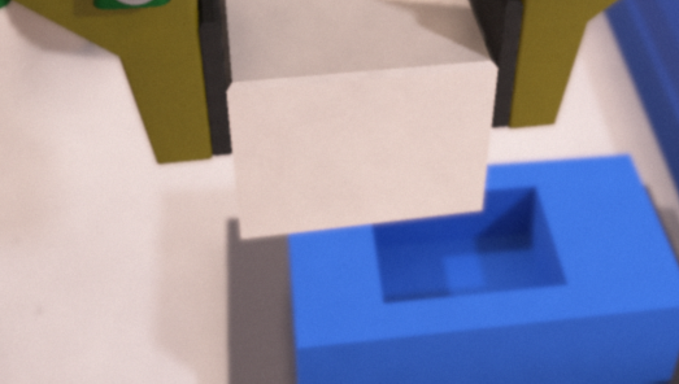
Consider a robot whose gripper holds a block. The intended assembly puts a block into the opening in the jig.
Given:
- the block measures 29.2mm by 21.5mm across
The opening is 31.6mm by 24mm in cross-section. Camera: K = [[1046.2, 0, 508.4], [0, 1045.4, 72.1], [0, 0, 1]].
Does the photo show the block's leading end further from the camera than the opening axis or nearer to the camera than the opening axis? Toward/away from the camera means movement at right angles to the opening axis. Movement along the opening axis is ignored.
Nearer
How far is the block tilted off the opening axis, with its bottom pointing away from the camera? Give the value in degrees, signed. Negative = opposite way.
0
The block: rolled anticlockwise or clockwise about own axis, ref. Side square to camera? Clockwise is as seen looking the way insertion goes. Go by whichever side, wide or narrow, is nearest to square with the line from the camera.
Anticlockwise
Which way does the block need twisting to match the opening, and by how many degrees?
Clockwise, 2°
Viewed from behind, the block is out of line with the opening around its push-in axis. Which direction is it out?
Counterclockwise
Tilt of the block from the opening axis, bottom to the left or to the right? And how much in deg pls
1 deg right
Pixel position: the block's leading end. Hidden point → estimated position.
(352, 167)
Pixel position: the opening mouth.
(464, 240)
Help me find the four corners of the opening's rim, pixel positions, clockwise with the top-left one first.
(367, 199), (535, 186), (567, 284), (383, 303)
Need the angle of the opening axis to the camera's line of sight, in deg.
42
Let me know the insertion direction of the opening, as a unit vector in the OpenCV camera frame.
[-0.10, 0.78, 0.62]
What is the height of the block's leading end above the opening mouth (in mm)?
43.3
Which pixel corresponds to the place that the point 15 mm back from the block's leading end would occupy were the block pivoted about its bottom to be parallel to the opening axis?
(354, 76)
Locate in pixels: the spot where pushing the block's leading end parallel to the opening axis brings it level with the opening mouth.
(349, 369)
